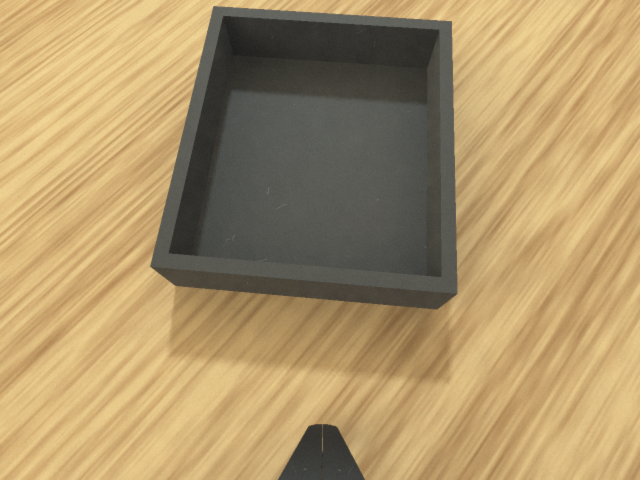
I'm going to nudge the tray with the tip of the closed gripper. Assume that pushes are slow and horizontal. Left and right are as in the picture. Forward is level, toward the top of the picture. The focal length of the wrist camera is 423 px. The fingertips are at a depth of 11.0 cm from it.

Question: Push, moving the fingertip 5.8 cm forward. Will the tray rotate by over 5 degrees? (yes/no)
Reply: no
